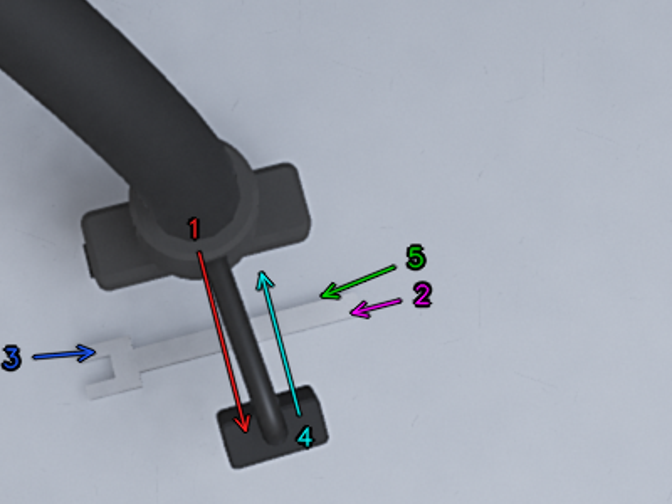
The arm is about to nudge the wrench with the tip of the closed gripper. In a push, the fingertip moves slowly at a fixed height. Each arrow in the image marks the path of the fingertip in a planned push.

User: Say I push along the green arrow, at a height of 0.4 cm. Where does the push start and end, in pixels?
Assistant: From (393, 267) to (323, 295)

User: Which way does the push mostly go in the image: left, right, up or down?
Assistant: left

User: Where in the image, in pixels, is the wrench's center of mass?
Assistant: (208, 342)

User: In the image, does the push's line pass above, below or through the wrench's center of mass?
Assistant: Through it

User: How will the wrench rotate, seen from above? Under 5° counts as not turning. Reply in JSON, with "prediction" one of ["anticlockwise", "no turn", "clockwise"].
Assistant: {"prediction": "no turn"}
